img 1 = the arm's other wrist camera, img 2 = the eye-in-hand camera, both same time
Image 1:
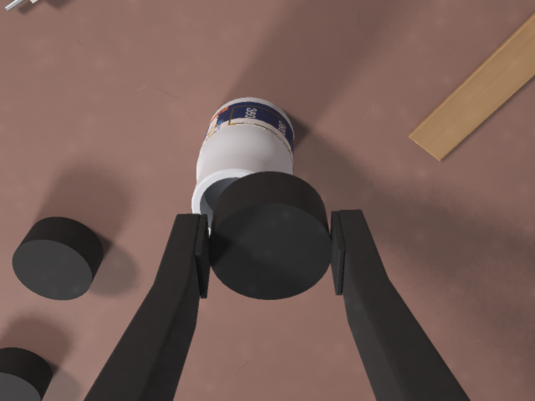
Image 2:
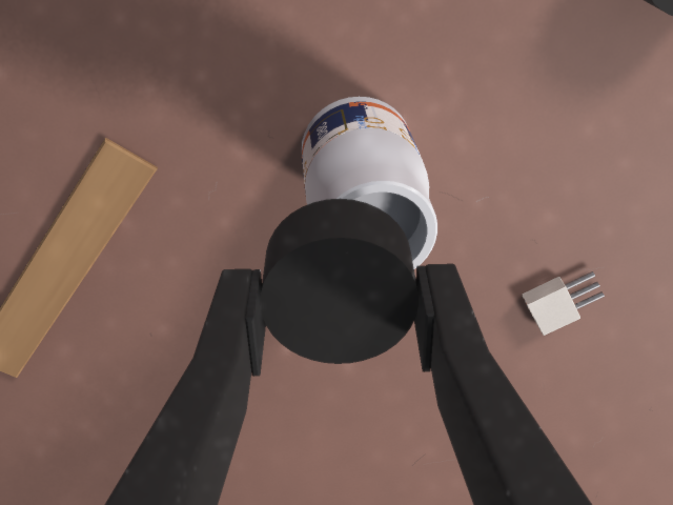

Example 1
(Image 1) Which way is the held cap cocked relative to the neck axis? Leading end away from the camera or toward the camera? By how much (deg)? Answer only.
away, 1°
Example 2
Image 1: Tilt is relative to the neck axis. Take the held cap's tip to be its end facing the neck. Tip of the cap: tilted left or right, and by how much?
Left by 4°
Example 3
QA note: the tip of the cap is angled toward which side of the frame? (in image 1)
Left
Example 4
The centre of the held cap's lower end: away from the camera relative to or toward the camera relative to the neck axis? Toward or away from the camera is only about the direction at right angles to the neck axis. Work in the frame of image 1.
toward
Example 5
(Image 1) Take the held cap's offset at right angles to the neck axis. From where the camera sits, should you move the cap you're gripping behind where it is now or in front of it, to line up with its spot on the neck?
Behind
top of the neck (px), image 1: (237, 209)
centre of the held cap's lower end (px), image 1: (269, 219)
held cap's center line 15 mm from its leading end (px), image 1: (270, 251)
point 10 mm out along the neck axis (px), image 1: (233, 229)
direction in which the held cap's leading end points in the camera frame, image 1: [-0.01, -0.55, 0.83]
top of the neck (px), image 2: (378, 235)
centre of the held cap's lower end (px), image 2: (338, 261)
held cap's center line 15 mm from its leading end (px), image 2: (339, 301)
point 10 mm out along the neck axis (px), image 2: (384, 258)
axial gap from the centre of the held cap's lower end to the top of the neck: 7 mm
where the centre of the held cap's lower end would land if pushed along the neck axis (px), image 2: (335, 244)
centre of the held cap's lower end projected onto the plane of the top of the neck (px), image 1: (270, 205)
